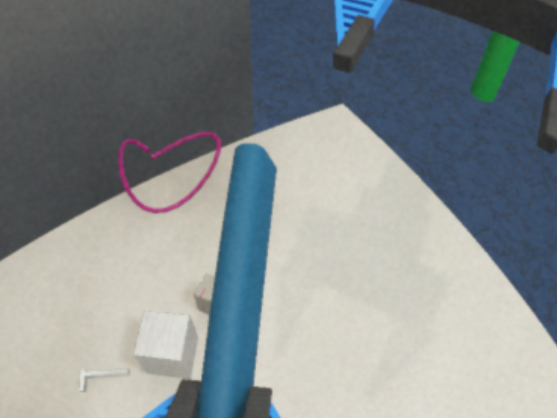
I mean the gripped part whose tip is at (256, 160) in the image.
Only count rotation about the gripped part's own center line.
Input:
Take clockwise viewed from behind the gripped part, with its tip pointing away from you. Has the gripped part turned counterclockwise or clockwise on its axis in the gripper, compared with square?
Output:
counterclockwise
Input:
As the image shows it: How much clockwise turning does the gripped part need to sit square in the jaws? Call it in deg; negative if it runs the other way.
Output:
20.6
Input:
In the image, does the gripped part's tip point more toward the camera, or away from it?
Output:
away
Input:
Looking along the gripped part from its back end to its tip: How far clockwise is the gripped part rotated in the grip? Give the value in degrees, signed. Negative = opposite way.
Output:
-20.6
